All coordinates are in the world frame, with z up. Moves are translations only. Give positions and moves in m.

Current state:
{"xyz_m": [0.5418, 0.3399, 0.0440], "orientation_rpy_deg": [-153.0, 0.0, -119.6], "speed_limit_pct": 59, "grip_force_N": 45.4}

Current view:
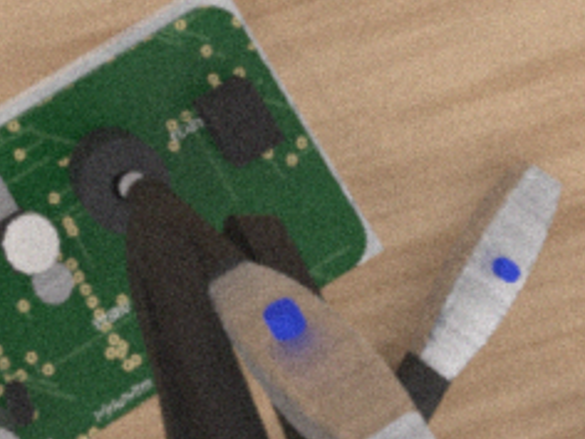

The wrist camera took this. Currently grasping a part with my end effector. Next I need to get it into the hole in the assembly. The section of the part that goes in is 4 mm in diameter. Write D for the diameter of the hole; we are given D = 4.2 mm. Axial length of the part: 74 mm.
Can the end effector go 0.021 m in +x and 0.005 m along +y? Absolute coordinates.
[0.5628, 0.3449, 0.0440]
